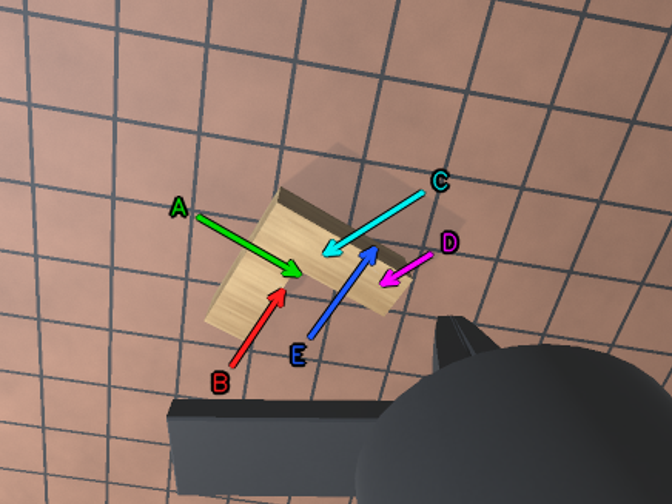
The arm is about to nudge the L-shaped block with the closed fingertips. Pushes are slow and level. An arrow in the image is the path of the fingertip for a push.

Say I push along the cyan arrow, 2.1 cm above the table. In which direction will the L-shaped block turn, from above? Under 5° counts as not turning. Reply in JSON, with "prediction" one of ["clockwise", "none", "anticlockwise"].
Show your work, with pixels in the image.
The push goes from (422, 192) to (325, 253).
In the image, it goes mostly left.
The center of mass is at (299, 264). Projected to the push's height, it's at (299, 269).
The push's line passes through the center of mass.
Pushing left, through the center of mass, slides it with almost no turn.
Answer: {"prediction": "none"}
